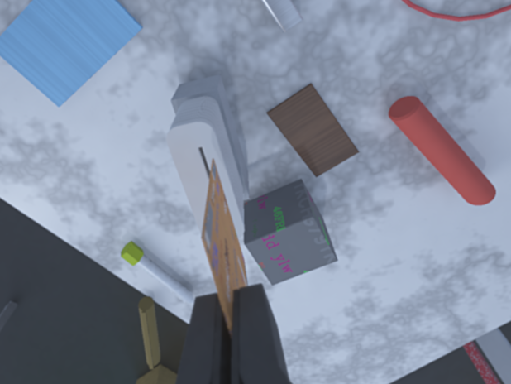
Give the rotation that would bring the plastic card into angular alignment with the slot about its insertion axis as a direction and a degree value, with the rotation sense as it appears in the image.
clockwise 2 deg

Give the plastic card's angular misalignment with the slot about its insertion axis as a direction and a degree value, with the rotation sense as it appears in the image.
anticlockwise 2 deg

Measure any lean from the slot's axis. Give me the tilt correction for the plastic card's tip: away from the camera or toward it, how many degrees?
Toward the camera, 20°

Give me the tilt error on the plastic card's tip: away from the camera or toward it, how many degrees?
Away from the camera, 20°

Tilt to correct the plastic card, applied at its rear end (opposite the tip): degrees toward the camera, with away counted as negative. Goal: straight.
-20°

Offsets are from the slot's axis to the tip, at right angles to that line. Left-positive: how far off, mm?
-8.1 mm

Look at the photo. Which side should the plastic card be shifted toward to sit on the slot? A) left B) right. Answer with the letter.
A

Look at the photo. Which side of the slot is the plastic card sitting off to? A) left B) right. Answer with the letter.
B
